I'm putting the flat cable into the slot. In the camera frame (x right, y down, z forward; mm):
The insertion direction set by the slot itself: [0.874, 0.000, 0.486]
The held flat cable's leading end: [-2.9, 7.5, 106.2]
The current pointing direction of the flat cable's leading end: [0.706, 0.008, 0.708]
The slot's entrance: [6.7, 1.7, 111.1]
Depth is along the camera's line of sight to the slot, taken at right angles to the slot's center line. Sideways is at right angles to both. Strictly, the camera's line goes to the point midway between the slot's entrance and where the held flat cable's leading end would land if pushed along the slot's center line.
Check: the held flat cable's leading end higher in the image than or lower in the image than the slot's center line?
Lower

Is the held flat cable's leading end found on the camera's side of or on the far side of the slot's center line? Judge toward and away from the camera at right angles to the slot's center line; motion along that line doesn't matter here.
Far side

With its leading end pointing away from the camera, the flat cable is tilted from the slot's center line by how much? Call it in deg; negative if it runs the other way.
16
